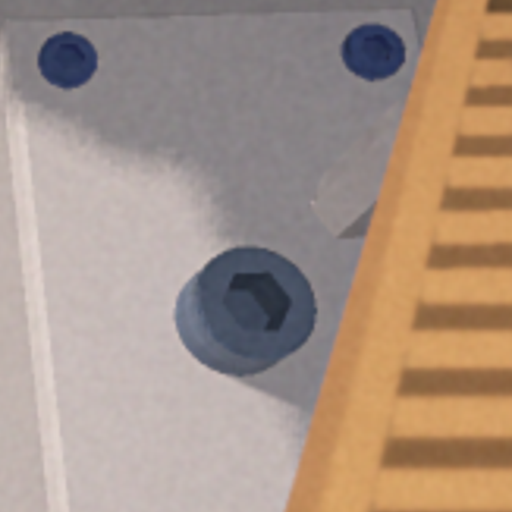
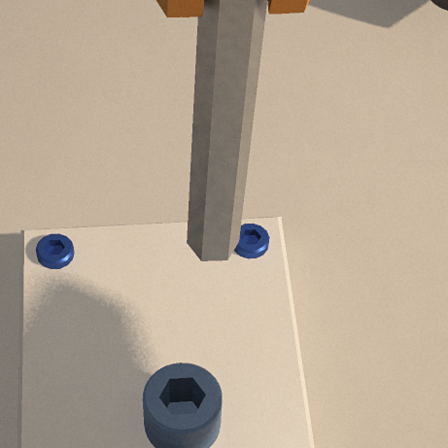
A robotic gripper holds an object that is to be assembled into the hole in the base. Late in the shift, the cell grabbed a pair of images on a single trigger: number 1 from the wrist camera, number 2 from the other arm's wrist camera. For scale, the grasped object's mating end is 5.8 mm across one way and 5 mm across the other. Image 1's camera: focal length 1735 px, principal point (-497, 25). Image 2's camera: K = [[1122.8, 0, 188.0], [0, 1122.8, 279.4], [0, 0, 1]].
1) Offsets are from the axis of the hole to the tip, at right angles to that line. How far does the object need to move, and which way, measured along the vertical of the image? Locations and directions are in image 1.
1 mm toward the top

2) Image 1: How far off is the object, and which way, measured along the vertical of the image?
1 mm toward the bottom

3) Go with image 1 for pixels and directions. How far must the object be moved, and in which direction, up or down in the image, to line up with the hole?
1 mm up

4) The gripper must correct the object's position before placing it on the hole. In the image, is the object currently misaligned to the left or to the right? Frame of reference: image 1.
To the left
